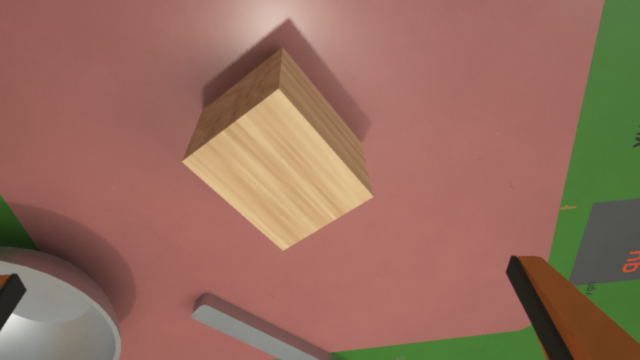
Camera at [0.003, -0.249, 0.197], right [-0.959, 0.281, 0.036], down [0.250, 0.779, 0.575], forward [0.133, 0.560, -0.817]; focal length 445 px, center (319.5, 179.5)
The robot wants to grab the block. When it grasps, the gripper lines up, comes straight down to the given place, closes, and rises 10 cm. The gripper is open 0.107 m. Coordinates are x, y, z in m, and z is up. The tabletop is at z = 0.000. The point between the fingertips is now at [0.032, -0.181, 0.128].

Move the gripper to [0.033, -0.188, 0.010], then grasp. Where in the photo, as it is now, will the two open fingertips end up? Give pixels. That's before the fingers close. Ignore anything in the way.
[151, 61] and [401, 54]

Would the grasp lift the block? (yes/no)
no

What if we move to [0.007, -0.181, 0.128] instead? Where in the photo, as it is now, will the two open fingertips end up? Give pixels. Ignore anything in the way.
[128, 254] and [628, 236]

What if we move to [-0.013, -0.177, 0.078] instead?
[247, 133] and [595, 123]
